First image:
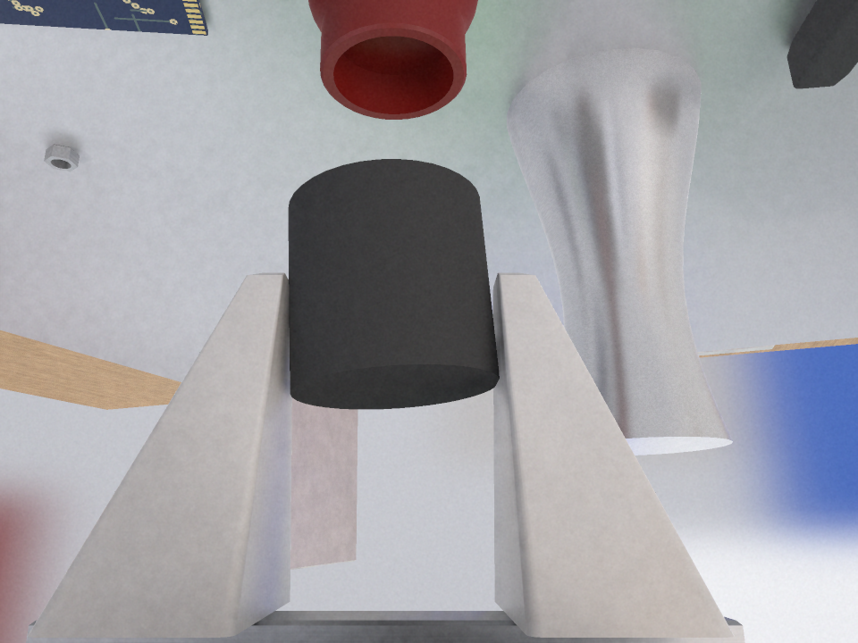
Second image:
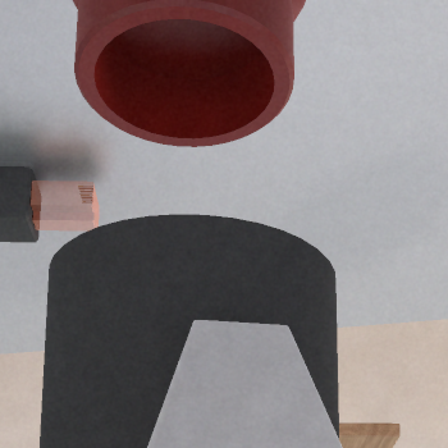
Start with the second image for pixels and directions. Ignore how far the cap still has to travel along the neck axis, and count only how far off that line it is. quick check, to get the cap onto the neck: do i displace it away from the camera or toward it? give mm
away from the camera, 1 mm
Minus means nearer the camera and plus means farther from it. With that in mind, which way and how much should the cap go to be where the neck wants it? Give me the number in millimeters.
+1 mm
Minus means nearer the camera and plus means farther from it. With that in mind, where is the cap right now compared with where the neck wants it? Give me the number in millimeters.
-1 mm
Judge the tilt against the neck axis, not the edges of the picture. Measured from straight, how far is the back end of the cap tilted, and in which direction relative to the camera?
3.1°, away from the camera
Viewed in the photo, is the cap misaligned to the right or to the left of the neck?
Right
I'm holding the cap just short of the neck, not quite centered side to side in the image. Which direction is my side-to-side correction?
Leftward.
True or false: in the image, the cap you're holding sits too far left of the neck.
False
